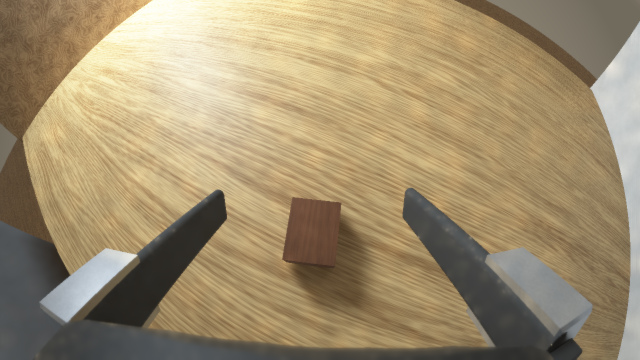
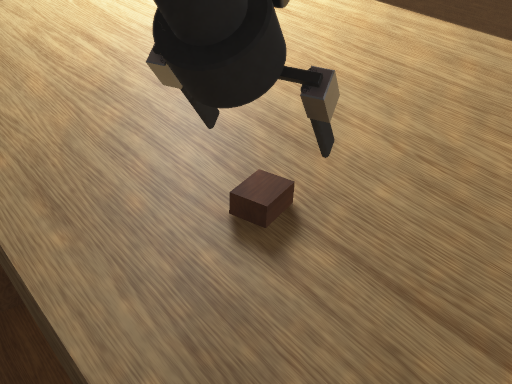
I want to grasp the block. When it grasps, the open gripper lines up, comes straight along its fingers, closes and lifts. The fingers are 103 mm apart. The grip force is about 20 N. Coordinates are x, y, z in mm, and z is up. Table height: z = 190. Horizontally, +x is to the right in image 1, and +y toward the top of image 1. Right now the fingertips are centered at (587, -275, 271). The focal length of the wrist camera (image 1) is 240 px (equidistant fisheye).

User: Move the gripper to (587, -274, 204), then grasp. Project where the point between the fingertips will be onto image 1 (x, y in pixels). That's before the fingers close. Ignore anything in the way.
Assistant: (316, 231)

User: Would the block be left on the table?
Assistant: No
